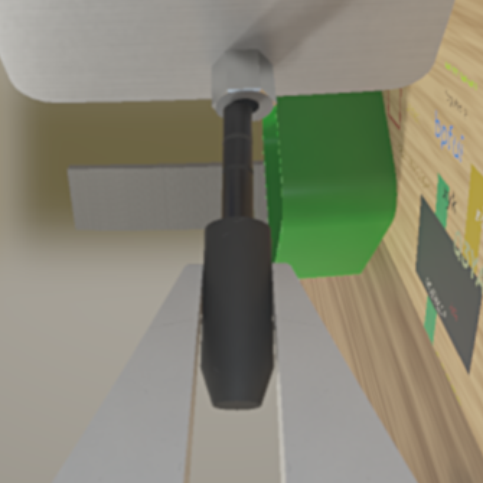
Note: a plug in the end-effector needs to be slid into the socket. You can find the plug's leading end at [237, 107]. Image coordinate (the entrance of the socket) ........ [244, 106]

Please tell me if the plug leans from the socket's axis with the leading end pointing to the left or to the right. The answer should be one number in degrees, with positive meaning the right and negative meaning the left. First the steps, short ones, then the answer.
Leading end at [237, 107]
50 mm back along its center line: [237, 330]
If it were straight, that would be at [248, 334]
The difference has a component of 10.3 px to the left
At about 5.66 px/mm, that's 10.3 / 5.66 = 1.8 mm
Its back end leans asin(1.8 / 50) = 2° that way, so its leading end points to the right
=> 2

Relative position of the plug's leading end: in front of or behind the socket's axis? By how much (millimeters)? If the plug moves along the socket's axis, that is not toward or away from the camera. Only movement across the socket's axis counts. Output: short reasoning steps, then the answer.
Leading end at [237, 107], socket at [244, 106]
Gap along the axis ≈ 0.3 mm
Pushed straight in, it lands at [237, 106]
Its miss has a component of 0.6 px toward the viewer
Scale that way ≈ 2.55 px/mm
Offset = 0.6 / 2.55 = 0.2 mm
=> 0.2 mm in front

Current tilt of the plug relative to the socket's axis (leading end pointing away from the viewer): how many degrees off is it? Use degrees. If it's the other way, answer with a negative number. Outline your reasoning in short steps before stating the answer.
If it were straight, the plug would be seen about 56° from end-on
It's seen about 53° from end-on
Its back end leans 56 - 53 = 3° toward the viewer, so its leading end points away from the viewer
=> 3
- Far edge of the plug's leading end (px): [237, 113]
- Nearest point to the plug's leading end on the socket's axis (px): [244, 107]
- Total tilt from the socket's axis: 4 degrees
